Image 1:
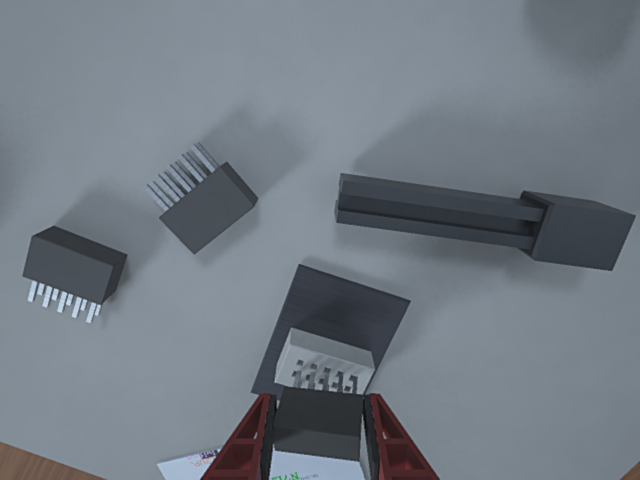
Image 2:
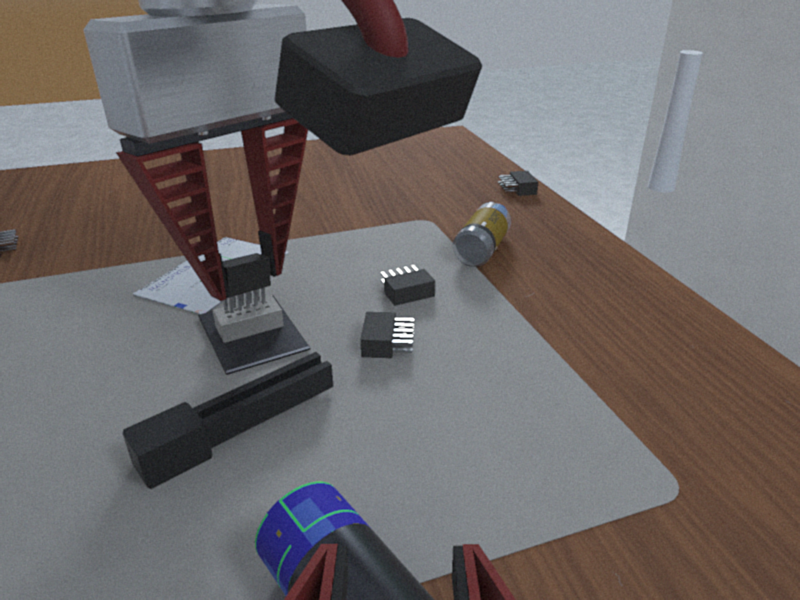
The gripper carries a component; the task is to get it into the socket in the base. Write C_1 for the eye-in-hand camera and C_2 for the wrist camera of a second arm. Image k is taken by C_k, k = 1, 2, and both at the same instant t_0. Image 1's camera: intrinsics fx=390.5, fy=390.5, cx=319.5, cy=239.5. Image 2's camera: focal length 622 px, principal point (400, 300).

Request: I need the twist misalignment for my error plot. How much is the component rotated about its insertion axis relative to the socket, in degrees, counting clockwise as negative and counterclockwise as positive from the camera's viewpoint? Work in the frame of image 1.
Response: 20°

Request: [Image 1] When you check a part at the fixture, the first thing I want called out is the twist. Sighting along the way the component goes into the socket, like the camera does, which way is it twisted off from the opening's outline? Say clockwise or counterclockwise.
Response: counterclockwise

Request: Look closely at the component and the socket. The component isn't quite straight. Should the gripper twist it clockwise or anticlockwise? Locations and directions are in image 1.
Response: clockwise

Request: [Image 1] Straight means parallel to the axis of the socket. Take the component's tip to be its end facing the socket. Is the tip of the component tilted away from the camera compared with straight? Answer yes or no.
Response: no

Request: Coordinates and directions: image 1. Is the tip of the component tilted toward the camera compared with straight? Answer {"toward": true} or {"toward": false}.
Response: {"toward": true}

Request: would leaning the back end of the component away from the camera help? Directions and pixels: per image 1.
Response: no

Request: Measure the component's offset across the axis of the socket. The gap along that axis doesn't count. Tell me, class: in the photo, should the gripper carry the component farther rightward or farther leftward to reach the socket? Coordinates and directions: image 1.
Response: It should carry it farther leftward.

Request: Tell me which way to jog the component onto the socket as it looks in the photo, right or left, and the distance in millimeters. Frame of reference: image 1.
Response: Left, 0.9 millimeters

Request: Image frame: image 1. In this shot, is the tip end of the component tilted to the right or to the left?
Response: It's tilted to the right.

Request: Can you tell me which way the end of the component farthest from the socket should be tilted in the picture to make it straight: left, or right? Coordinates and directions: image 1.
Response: Right
